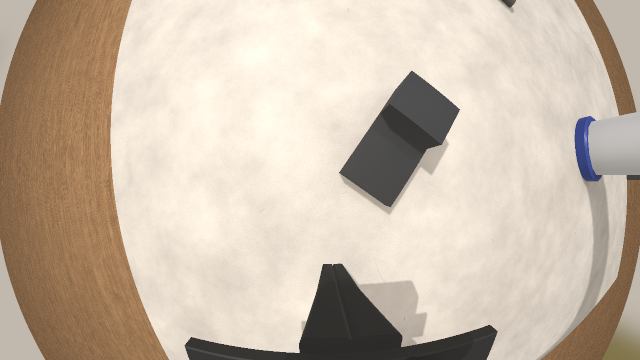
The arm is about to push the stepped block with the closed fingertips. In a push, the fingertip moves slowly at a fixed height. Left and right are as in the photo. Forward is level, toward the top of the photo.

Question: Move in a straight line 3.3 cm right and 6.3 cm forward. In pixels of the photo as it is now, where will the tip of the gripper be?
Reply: (381, 178)

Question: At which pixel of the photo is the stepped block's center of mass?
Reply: (404, 131)

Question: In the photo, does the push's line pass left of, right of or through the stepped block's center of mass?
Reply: Through it

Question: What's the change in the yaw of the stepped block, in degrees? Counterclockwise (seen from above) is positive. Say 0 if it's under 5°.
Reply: 0

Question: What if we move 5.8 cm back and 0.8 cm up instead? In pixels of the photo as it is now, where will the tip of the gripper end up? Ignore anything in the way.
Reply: (331, 340)

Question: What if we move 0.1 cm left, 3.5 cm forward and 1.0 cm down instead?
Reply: (330, 218)

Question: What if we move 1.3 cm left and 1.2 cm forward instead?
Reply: (314, 253)
